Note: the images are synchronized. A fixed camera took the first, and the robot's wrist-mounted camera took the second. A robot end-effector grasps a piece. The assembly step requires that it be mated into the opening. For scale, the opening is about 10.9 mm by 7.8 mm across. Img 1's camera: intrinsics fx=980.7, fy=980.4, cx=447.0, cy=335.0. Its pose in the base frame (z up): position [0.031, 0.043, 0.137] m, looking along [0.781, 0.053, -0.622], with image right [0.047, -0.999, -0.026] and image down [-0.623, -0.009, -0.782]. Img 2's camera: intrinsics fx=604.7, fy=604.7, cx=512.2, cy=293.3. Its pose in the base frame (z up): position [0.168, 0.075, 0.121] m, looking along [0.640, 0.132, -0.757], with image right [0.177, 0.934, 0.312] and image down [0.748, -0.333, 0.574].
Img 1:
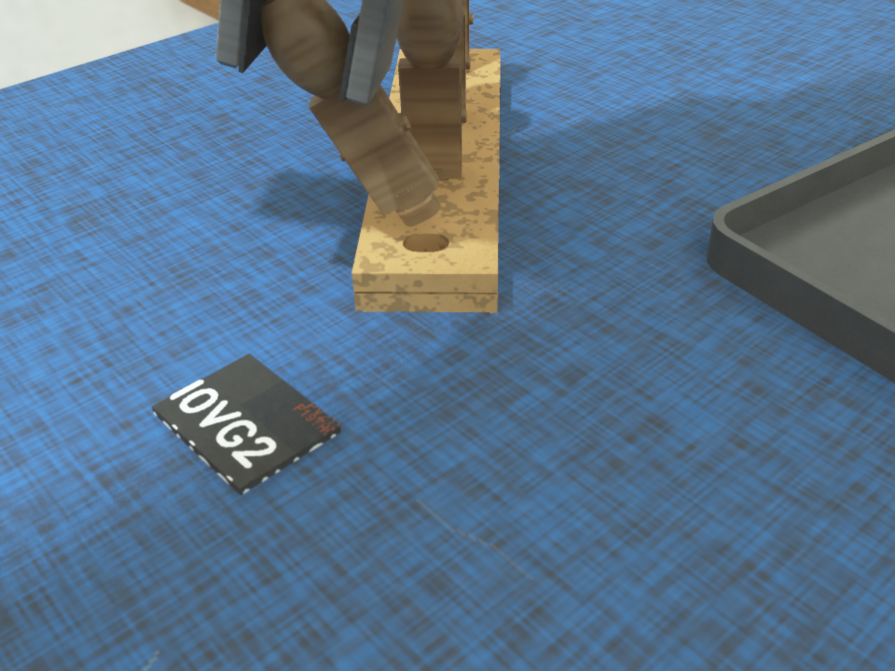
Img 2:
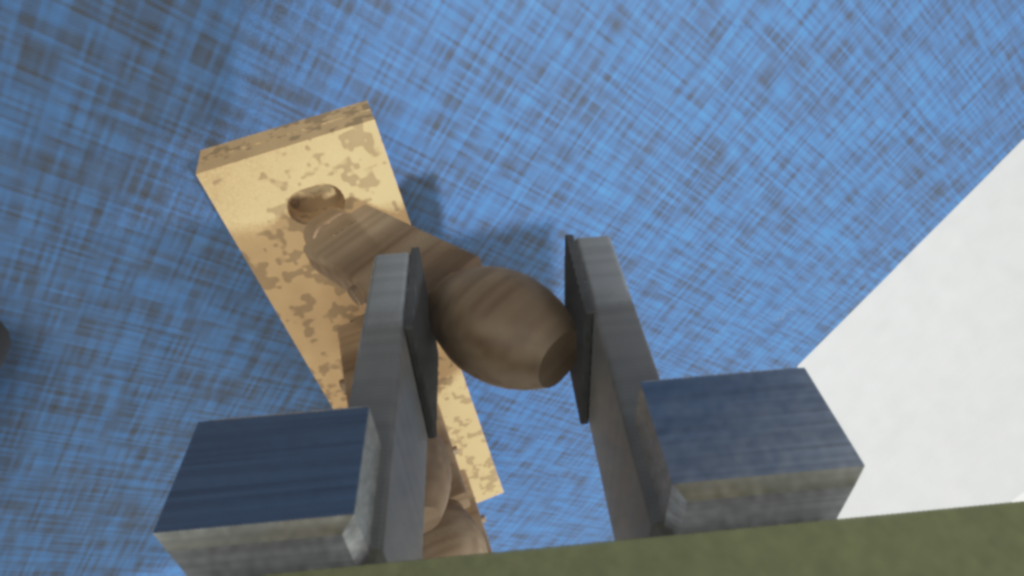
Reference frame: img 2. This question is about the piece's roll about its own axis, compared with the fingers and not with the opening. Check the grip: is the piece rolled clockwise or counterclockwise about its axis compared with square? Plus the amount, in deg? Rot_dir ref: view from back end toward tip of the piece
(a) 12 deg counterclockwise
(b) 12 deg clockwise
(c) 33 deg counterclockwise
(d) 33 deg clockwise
a
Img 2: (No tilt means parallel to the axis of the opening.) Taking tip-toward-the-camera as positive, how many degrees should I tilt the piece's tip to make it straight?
6 degrees
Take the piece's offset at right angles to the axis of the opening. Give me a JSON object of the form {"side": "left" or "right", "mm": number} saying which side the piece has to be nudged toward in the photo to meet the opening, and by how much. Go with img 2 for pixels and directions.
{"side": "left", "mm": 0.9}
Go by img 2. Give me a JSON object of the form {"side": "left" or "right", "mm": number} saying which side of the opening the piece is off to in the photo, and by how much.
{"side": "right", "mm": 0.9}
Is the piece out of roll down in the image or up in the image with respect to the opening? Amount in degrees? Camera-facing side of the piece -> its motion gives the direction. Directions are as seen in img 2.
Down, 2 deg
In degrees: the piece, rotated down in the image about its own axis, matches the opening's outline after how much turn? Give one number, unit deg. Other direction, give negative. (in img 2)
-2
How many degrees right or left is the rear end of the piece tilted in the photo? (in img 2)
27° right.
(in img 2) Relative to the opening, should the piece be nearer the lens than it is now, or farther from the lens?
Nearer
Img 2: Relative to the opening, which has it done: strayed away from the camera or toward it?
away
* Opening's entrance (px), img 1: (425, 242)
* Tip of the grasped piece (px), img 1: (423, 215)
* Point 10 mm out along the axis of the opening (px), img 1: (424, 205)
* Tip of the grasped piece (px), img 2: (325, 227)
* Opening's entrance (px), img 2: (316, 204)
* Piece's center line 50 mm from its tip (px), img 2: (516, 334)
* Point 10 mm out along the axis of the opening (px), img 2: (320, 230)
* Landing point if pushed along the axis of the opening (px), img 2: (322, 212)
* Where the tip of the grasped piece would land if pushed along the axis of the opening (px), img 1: (424, 238)
